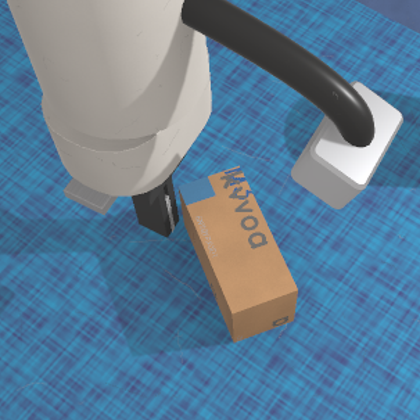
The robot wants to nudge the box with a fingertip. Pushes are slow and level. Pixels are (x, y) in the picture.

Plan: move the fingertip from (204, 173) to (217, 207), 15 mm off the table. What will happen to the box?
It slides along with almost no turn.
